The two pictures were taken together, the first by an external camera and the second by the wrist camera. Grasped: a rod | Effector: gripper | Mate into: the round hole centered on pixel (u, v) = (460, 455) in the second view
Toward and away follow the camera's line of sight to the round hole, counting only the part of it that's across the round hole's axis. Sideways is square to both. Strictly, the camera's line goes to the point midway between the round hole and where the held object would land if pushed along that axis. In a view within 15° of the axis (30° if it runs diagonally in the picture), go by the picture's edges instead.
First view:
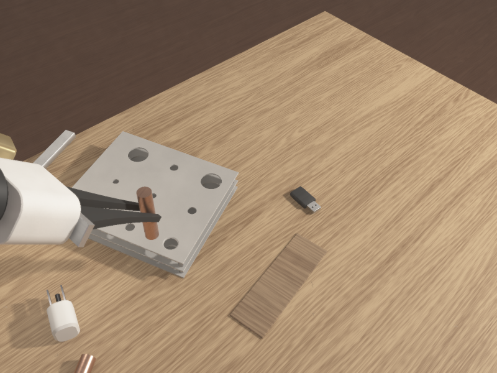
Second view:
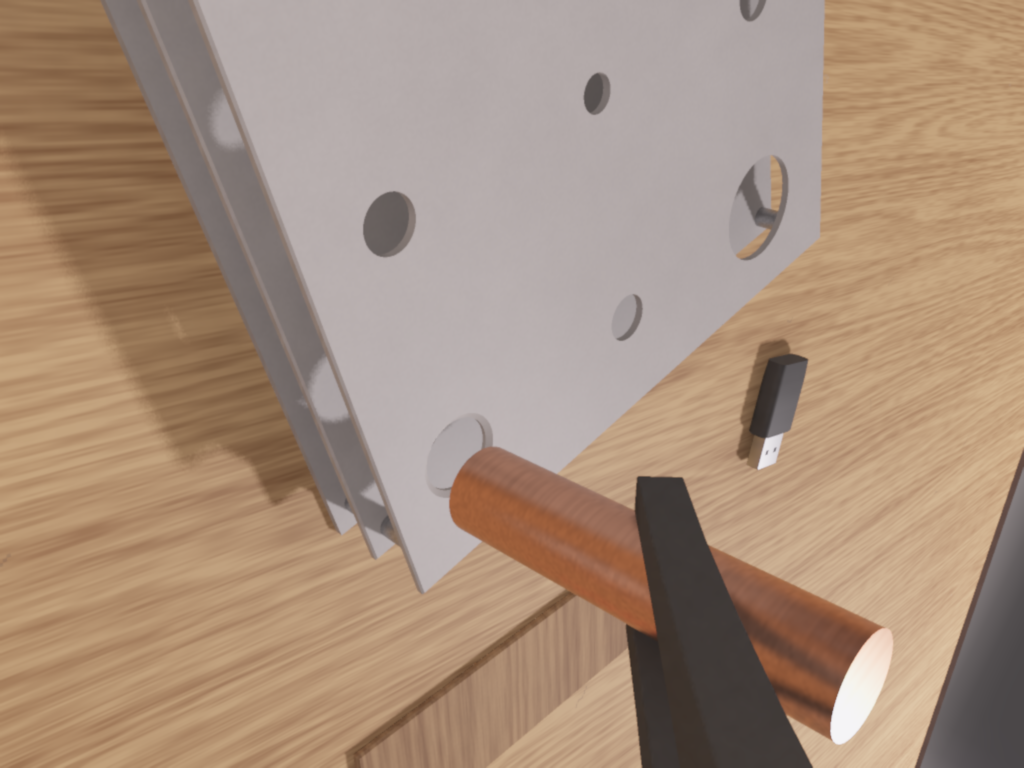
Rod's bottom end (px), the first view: (152, 234)
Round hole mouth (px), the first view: (170, 243)
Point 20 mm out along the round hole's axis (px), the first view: (169, 231)
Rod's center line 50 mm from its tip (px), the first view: (145, 200)
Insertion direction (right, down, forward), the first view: [-0.07, 0.66, 0.75]
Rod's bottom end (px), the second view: (483, 489)
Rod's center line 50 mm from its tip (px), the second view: (778, 642)
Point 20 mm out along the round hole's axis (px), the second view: (541, 502)
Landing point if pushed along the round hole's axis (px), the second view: (394, 437)
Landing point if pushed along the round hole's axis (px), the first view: (153, 246)
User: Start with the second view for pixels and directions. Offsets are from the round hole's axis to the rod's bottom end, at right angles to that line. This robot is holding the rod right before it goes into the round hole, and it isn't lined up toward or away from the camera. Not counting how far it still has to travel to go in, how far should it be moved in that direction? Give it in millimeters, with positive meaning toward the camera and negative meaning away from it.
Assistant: -17.0 mm
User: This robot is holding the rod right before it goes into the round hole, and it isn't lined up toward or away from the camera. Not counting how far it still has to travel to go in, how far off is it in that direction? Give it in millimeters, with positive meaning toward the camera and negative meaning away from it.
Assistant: +17.0 mm
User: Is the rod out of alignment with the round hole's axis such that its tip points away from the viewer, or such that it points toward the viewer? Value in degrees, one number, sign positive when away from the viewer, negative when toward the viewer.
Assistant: 2.4
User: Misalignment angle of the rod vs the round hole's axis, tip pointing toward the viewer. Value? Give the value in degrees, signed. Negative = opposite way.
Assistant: -2.4
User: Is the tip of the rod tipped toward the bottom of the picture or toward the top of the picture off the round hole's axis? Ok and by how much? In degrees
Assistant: Down, 2.5°
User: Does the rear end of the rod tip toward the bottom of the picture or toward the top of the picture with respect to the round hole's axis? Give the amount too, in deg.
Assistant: Up, 2.5°
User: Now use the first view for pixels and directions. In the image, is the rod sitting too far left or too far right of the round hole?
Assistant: Left
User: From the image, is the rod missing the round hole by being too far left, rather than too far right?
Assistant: Yes
